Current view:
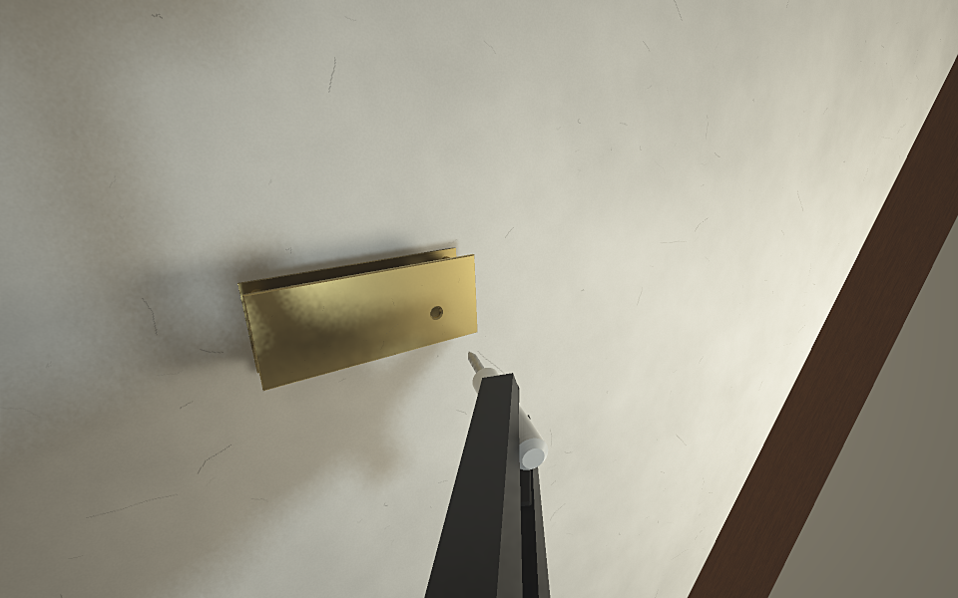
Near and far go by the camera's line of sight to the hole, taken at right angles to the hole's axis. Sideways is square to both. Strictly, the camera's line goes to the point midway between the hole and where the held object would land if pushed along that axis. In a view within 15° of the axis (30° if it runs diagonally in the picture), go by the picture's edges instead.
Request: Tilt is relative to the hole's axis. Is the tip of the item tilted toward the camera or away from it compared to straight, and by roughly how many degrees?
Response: Away from the camera, 11°
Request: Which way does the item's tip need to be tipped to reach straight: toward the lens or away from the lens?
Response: Toward the lens, by 11°.
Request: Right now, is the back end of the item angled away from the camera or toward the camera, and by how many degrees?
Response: Toward the camera, 11 degrees
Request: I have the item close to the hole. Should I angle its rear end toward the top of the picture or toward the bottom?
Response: Top
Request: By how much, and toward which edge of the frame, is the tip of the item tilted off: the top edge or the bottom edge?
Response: 11° toward the top edge
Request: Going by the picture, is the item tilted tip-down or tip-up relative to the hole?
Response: tip-up
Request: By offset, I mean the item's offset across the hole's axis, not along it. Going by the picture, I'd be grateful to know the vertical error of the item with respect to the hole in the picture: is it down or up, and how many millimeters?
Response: Down, 6.1 mm
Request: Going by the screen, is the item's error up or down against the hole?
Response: The error is down on the screen.
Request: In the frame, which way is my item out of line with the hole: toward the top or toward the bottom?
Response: bottom
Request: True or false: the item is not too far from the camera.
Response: False
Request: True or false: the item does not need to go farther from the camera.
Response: True
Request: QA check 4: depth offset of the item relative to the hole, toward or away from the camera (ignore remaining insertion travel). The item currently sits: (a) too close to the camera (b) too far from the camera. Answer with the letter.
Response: b
